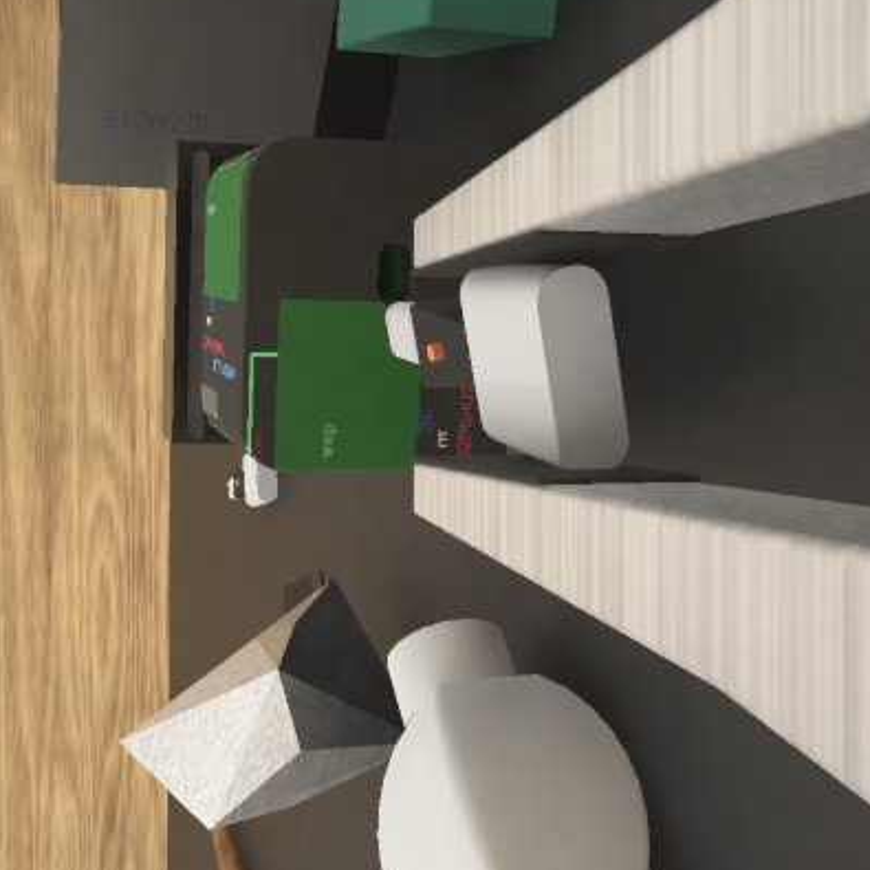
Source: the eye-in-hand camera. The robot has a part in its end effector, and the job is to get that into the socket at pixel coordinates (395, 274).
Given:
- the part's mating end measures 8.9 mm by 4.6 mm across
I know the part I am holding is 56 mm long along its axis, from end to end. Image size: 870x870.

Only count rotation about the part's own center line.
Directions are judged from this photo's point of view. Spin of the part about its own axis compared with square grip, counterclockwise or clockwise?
Counterclockwise
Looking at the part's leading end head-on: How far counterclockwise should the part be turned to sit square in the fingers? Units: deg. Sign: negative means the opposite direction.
+13
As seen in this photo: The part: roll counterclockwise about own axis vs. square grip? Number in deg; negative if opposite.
+13
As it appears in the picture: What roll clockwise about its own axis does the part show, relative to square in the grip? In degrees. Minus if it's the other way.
-13
